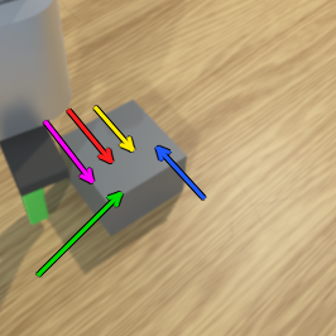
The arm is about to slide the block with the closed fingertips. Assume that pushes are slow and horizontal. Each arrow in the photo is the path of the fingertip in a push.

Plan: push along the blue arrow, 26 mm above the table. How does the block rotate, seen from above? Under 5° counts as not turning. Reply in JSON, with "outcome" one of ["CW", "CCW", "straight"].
{"outcome": "CCW"}
